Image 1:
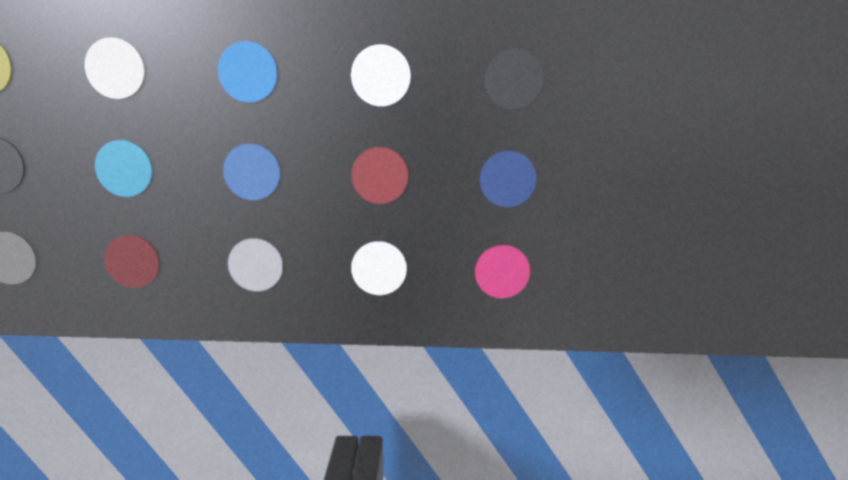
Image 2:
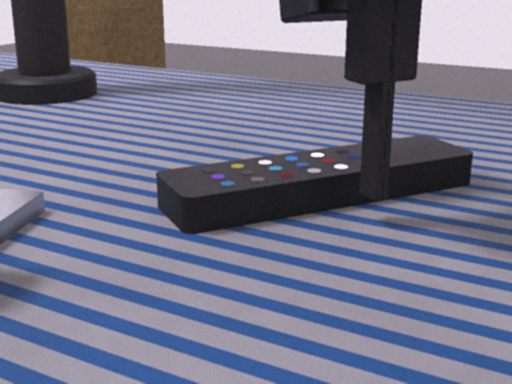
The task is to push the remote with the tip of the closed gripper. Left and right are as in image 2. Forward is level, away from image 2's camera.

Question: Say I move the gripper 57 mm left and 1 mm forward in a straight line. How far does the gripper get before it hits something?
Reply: About 36 mm
